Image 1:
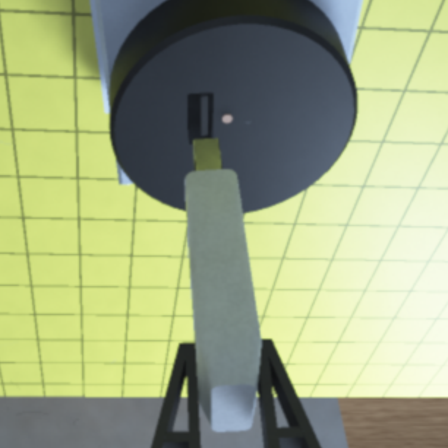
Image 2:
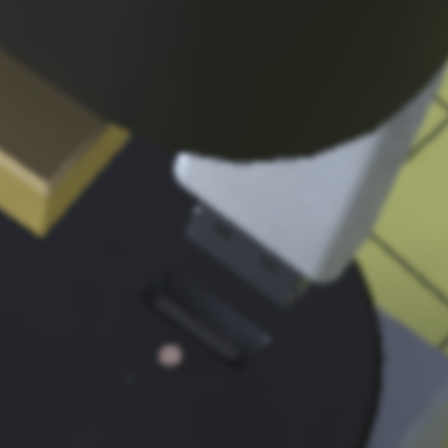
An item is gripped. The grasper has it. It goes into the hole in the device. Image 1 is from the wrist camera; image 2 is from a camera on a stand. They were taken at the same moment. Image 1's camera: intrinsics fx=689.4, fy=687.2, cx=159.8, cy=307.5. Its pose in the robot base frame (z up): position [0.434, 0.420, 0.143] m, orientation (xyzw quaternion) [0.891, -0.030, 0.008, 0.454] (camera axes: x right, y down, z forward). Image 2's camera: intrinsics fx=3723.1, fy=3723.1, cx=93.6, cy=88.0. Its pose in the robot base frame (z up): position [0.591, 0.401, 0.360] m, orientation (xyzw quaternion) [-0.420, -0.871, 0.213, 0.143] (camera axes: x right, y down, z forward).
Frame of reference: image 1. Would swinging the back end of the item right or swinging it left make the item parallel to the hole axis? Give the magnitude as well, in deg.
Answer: 0°
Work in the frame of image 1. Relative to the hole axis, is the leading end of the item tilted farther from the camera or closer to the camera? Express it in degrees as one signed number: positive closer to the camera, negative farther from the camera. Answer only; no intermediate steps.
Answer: -4
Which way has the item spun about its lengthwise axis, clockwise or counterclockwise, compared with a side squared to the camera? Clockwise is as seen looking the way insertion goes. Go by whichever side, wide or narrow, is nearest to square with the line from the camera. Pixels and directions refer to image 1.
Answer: clockwise
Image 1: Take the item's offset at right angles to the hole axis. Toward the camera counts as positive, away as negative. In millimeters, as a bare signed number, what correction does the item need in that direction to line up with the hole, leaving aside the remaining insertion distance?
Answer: -3.4
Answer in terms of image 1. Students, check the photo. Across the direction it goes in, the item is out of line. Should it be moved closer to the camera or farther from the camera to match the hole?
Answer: Farther
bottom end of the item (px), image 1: (206, 165)
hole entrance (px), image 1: (200, 119)
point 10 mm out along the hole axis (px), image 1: (204, 153)
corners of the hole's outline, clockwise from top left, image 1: (187, 93), (213, 92), (212, 143), (188, 144)
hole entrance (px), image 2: (202, 318)
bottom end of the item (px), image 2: (250, 257)
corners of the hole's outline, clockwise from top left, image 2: (167, 263), (269, 336), (238, 373), (135, 299)
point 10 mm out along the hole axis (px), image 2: (212, 272)
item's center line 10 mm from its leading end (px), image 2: (268, 211)
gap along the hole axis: 17.2 mm
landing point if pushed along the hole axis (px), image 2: (231, 336)
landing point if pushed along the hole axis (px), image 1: (199, 105)
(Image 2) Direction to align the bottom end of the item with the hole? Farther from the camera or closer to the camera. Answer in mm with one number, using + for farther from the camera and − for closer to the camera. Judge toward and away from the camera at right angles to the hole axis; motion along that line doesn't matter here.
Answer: 1.2
